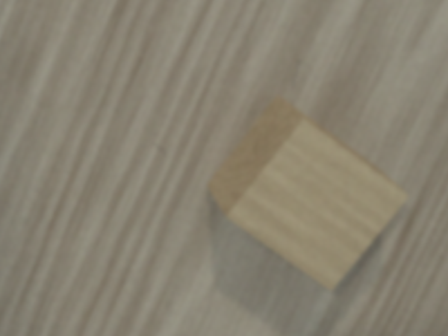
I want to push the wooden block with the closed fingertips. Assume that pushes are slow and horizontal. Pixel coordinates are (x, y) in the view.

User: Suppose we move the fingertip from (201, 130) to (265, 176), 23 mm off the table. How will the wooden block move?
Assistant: It slides along with almost no turn.
